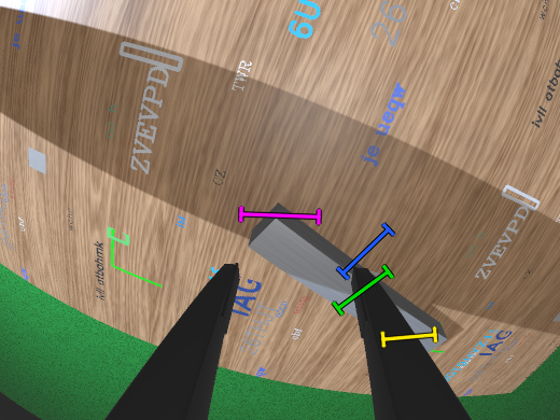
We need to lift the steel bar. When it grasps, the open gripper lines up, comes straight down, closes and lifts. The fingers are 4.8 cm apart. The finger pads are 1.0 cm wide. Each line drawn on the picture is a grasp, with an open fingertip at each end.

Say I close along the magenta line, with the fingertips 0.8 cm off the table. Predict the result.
It slips out as the fingers close.
